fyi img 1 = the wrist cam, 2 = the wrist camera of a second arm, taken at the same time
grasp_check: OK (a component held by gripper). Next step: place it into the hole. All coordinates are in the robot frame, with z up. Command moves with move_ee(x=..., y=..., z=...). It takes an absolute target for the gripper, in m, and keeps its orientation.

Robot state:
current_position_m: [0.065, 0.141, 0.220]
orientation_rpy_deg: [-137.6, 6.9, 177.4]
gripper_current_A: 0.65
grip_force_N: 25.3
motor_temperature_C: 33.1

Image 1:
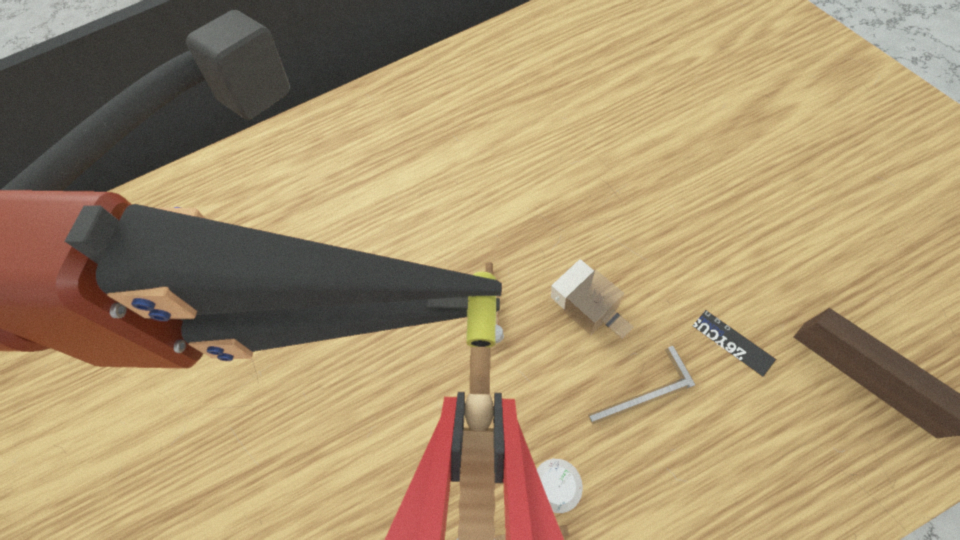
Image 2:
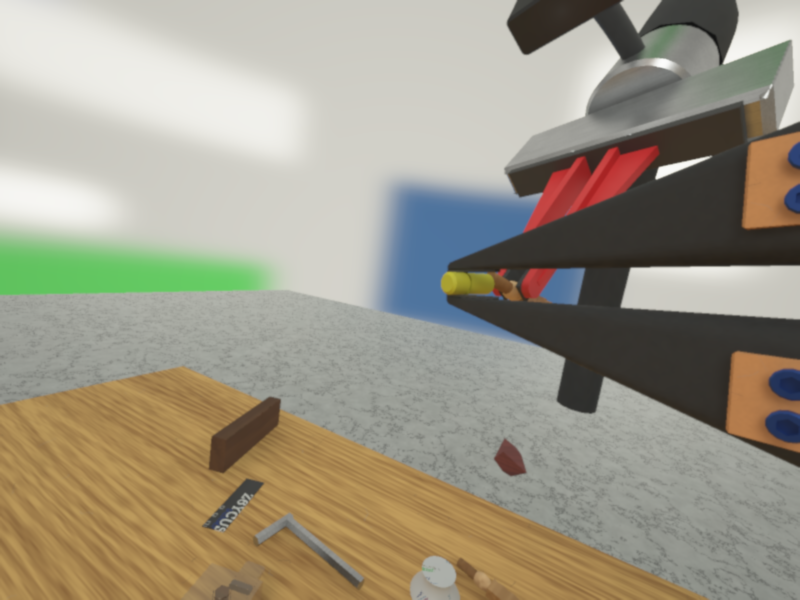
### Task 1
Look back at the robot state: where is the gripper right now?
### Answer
[0.065, 0.141, 0.220]
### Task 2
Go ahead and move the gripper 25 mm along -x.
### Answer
move_ee(x=0.040, y=0.141, z=0.220)
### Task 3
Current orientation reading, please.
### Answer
[-137.6, 6.9, 177.4]
